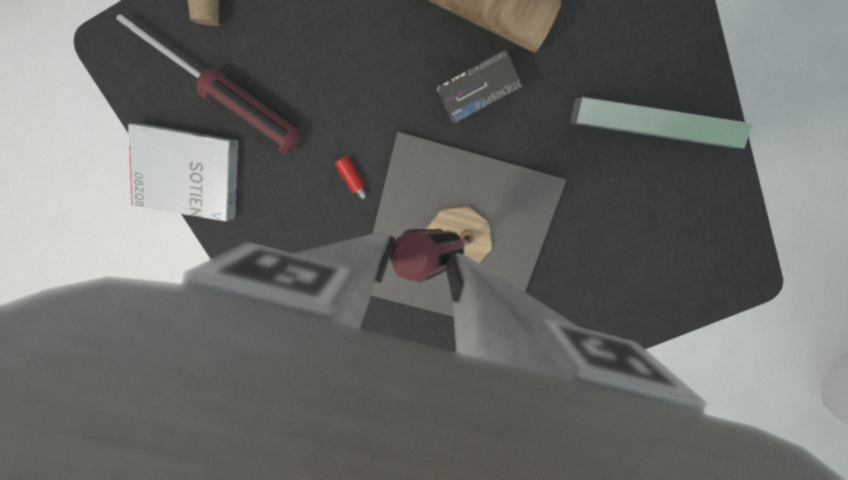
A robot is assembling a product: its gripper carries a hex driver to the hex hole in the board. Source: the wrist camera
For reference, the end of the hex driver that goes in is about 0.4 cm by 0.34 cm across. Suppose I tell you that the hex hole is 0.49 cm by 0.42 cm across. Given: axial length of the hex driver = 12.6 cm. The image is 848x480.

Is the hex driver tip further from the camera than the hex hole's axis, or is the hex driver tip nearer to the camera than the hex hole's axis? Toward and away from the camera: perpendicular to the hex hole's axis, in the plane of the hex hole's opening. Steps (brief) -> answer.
Tip at (466, 244), hex hole at (467, 238)
Gap along the axis ≈ 0.7 mm
Pushed straight in, it lands at (465, 243)
Its miss has a component of 4.9 px further from the camera
Scale that way ≈ 1.38 px/mm
Offset = 4.9 / 1.38 = 3.6 mm
=> further
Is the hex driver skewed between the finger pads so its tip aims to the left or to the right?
right
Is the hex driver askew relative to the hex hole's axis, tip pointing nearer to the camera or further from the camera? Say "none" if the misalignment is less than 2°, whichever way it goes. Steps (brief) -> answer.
Tip at (466, 244)
50 mm back along its center line: (451, 247)
If it were straight, that would be at (473, 267)
The difference has a component of 24.9 px nearer to the camera
At about 1.67 px/mm, that's 24.9 / 1.67 = 14.9 mm
Its tail end leans asin(14.9 / 50) = 17° that way, so its tip points further from the camera
=> further
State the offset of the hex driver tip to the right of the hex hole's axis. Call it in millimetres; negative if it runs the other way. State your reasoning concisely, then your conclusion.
Tip at (466, 244), hex hole at (467, 238)
Gap along the axis ≈ 0.7 mm
Pushed straight in, it lands at (465, 243)
Its miss has a component of 3.3 px to the left
Scale that way ≈ 1.45 px/mm
Offset = 3.3 / 1.45 = 2.3 mm
=> -2.3
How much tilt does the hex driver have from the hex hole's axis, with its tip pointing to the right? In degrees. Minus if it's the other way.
10
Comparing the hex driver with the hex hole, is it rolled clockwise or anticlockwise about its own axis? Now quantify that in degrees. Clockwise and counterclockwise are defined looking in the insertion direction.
Can't tell exactly from this view: somewhere between 30° clockwise and 12° anticlockwise. A closer look or another angle would help.
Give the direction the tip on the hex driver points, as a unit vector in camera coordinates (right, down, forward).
[0.26, -0.04, 0.96]
